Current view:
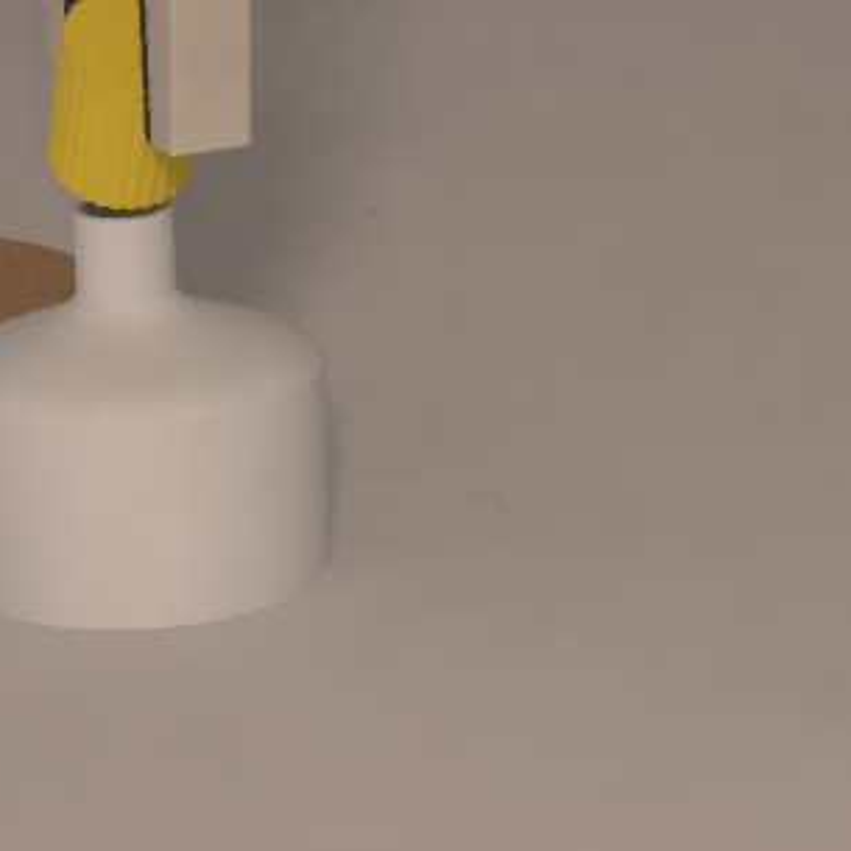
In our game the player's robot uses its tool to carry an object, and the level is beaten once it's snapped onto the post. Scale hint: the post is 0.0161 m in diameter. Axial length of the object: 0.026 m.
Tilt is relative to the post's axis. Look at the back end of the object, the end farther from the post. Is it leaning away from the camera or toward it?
Toward it
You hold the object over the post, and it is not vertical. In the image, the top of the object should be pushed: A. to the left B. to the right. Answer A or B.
A
